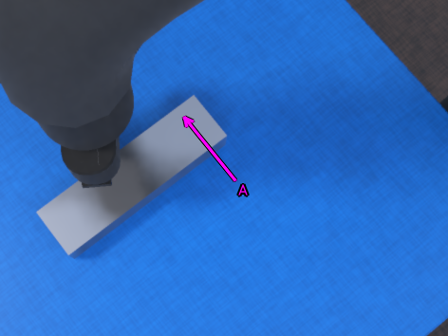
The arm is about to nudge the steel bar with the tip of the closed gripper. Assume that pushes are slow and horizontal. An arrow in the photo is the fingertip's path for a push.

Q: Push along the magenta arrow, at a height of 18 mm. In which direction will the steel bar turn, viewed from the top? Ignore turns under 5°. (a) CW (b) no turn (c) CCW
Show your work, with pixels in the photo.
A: The push goes from [235, 180] to [184, 117].
In the photo, it goes mostly up.
The center of mass is at [133, 177].
The push's line passes right of the center of mass.
Pushing up, right of the center of mass, turns it counterclockwise.
Answer: c
